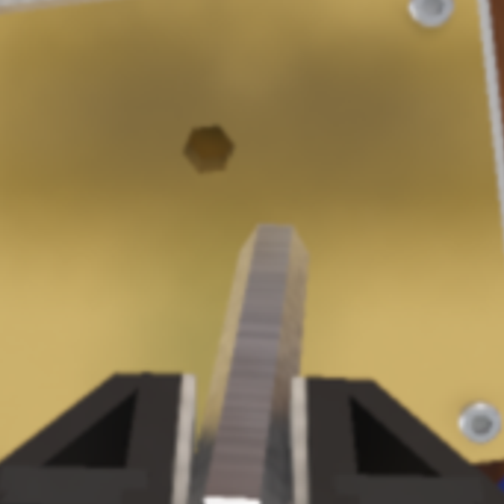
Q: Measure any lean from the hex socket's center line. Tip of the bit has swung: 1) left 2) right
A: 2
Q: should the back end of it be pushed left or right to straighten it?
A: right
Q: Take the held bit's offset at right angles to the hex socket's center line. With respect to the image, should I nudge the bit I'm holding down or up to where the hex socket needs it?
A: down
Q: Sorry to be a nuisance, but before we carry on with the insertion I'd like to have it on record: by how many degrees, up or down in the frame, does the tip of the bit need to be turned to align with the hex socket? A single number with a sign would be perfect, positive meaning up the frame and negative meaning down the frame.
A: -4°
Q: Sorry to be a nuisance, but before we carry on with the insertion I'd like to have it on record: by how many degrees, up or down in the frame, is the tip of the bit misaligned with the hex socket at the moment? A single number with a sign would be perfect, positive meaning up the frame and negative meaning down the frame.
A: +4°
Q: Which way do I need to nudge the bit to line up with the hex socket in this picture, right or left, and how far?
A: Left, 7 mm
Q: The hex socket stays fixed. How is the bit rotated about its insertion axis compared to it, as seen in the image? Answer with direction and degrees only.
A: clockwise 9 degrees
